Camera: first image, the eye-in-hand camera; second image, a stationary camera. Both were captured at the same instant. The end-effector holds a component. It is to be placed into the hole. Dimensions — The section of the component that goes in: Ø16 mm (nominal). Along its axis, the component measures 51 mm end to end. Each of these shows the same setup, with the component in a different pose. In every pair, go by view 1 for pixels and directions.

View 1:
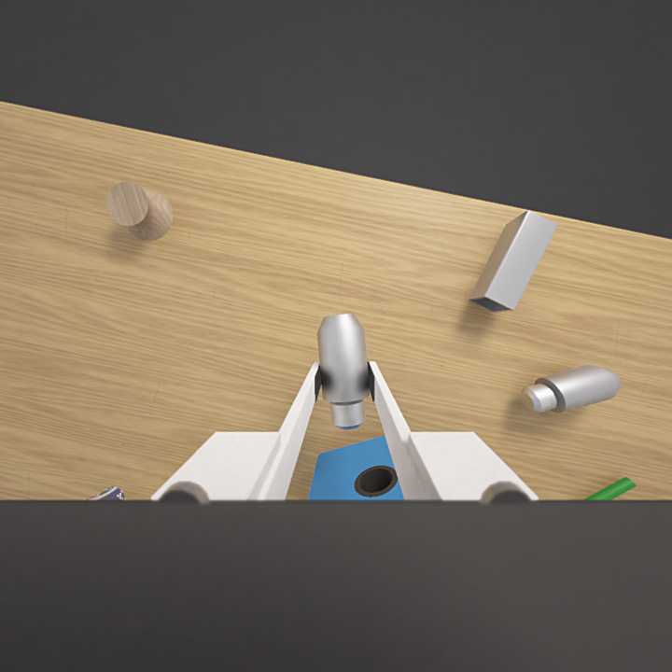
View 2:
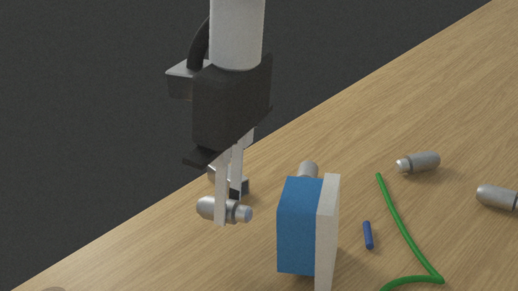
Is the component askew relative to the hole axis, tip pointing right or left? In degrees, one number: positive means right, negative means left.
-11.5
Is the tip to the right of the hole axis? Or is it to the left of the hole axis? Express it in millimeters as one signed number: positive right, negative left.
-5
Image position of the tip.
x=349, y=424

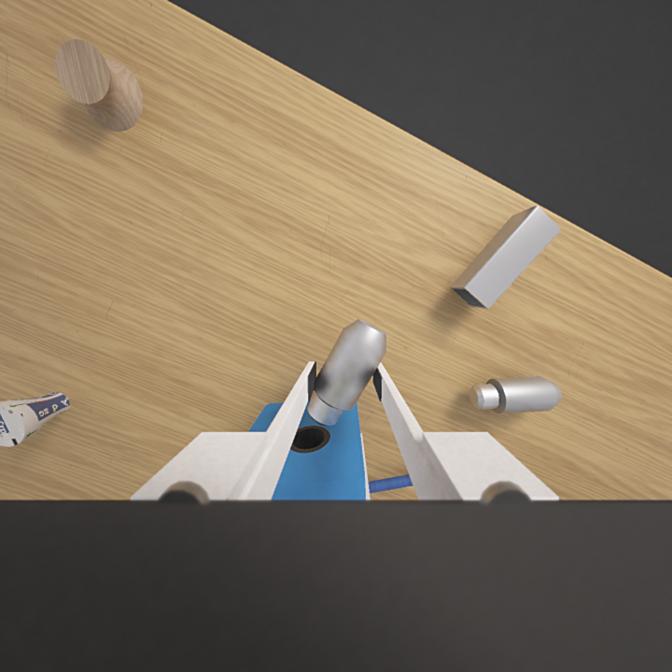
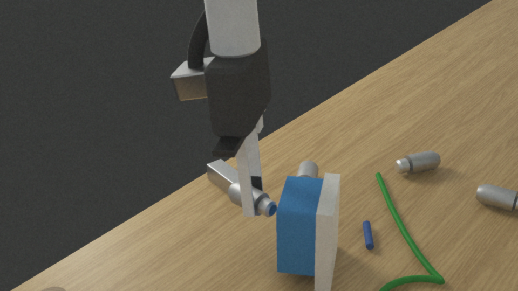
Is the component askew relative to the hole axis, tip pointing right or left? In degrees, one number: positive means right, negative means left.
-31.3
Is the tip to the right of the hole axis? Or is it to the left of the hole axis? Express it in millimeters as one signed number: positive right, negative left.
+6
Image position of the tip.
x=320, y=417

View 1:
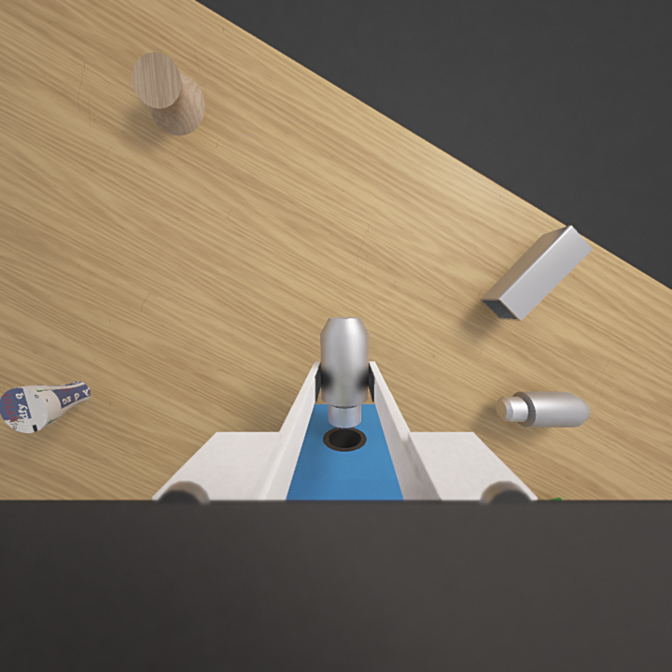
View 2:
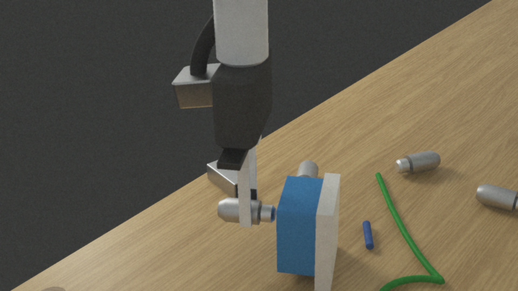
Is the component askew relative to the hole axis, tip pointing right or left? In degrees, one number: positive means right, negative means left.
0.0
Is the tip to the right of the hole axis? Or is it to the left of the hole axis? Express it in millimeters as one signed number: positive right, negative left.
0
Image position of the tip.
x=344, y=424
